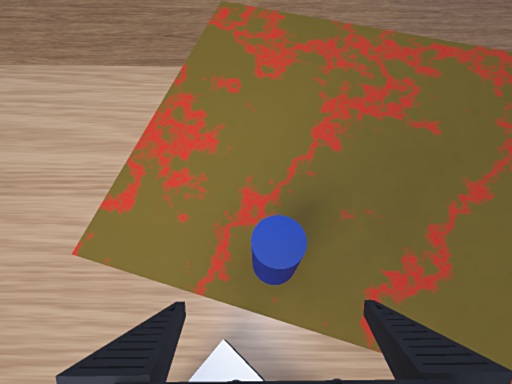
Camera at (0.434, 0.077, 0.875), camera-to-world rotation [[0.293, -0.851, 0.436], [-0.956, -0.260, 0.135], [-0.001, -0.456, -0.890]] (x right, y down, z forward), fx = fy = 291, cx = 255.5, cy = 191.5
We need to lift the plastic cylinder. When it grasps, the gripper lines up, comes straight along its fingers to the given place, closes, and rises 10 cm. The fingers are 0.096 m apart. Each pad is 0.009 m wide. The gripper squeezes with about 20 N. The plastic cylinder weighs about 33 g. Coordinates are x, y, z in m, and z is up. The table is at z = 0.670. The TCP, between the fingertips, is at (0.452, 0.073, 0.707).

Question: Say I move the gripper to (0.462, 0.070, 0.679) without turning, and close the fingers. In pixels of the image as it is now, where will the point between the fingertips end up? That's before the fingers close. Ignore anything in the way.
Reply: (280, 297)

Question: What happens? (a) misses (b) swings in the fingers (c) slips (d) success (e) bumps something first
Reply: a

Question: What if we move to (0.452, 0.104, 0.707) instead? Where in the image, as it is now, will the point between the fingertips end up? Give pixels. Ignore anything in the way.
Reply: (219, 290)

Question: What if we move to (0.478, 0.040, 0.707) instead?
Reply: (344, 278)

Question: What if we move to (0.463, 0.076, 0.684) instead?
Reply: (272, 292)

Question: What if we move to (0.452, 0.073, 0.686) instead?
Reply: (272, 311)

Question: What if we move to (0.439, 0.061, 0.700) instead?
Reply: (288, 341)
